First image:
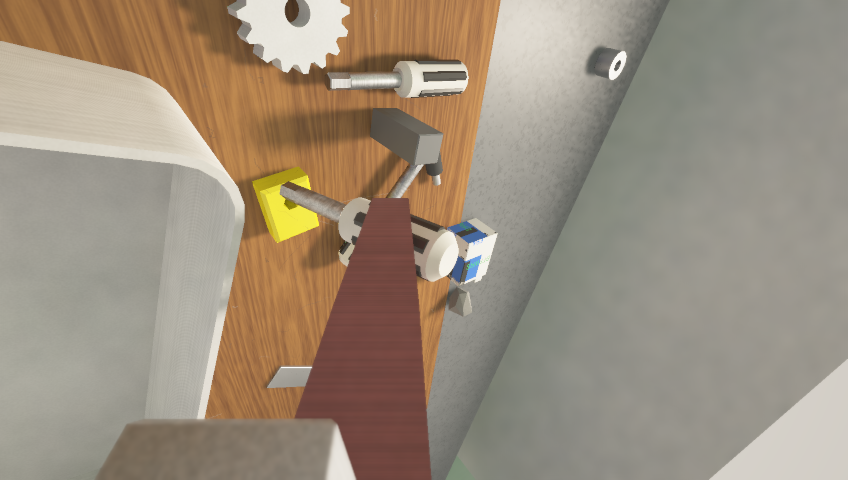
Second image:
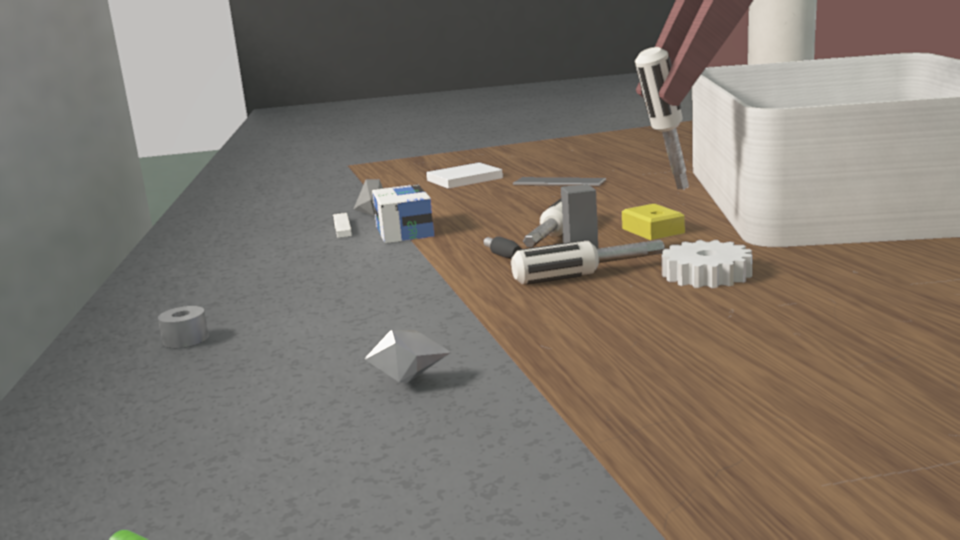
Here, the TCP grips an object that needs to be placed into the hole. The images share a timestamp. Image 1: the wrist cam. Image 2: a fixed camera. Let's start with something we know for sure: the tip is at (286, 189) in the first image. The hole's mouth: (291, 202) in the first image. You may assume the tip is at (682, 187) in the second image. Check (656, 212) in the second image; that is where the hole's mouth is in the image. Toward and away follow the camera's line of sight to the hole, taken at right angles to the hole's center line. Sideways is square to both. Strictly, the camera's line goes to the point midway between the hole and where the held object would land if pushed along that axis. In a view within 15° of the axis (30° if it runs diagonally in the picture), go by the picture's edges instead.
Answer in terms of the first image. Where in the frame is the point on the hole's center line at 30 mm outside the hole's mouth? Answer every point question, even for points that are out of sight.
(318, 233)

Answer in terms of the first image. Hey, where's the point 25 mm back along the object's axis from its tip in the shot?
(326, 207)

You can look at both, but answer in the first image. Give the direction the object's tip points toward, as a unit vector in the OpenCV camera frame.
[-0.81, -0.34, 0.49]

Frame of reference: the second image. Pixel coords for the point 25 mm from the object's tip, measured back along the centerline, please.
(673, 148)

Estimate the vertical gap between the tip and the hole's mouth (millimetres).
18.2

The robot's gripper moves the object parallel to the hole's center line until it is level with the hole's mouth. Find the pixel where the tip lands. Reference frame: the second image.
(683, 217)

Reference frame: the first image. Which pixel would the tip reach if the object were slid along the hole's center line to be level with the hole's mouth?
(270, 172)

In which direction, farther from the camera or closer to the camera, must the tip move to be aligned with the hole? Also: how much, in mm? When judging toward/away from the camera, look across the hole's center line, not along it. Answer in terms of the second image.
12.8 mm farther

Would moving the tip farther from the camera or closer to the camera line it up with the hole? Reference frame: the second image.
Farther

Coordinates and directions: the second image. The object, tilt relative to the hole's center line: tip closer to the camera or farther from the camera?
Farther

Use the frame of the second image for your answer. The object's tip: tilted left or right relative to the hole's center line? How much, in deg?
12 degrees right

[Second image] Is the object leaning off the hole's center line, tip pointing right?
Yes
